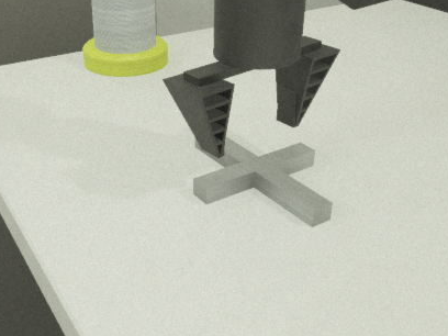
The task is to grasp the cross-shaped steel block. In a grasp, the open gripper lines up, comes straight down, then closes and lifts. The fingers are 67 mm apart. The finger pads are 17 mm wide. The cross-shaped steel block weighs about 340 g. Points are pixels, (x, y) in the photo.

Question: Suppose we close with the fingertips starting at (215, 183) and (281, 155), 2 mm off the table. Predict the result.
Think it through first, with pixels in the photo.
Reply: Way in: a finger hits the cross-shaped steel block at (290, 146).
Answer: A finger hits the cross-shaped steel block on the way in.
